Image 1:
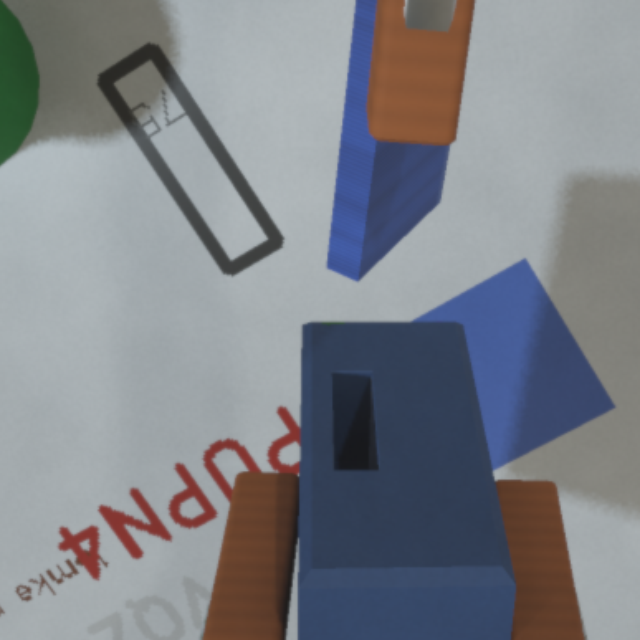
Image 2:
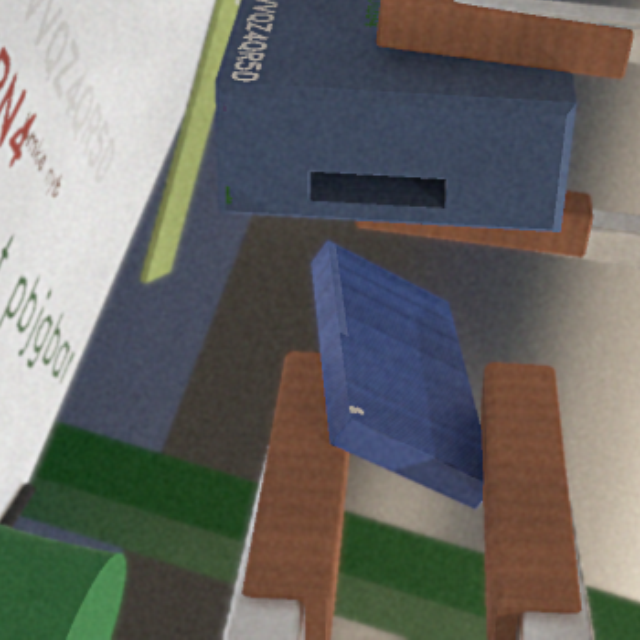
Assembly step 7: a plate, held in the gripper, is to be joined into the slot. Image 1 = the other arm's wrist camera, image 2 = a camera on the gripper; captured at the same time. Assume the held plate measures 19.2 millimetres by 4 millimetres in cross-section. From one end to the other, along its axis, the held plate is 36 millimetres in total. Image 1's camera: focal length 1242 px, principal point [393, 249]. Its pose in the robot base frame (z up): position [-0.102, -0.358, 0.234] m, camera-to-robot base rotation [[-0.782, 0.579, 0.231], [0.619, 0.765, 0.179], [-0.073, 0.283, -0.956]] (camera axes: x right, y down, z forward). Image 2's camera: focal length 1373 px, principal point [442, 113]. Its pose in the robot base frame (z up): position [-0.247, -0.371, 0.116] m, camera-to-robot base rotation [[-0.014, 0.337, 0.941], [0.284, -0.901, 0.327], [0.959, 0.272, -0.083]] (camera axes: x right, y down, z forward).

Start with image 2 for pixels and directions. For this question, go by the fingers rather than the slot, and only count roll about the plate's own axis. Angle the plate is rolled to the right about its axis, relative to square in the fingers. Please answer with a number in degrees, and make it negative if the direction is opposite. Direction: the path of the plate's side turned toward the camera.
32
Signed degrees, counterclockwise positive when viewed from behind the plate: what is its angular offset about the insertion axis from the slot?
-32
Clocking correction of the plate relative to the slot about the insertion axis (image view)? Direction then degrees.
CCW 32 deg
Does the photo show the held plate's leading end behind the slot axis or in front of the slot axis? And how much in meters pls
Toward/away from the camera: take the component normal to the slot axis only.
0.0031 m in front
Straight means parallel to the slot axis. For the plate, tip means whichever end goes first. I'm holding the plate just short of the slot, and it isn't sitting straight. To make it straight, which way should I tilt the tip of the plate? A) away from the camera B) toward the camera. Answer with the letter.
B
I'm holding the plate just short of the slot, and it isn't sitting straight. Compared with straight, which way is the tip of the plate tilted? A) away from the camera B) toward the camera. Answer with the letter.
A
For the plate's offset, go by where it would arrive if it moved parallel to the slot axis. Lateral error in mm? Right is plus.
1.5 mm
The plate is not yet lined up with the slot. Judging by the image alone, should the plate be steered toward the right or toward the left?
Toward the left
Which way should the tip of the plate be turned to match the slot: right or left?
Right
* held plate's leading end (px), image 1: [385, 235]
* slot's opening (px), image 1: [354, 417]
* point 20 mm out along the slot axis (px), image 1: [357, 276]
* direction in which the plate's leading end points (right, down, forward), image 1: [-0.12, 0.80, 0.59]
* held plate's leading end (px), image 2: [380, 281]
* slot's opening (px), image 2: [378, 190]
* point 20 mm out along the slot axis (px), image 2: [370, 271]
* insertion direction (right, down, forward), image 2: [0.01, -0.50, 0.87]
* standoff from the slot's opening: 0.0262 m
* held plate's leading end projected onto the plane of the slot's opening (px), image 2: [389, 174]
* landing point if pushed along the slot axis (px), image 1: [379, 425]
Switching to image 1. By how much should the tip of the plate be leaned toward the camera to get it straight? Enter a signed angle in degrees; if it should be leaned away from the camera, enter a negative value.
8°
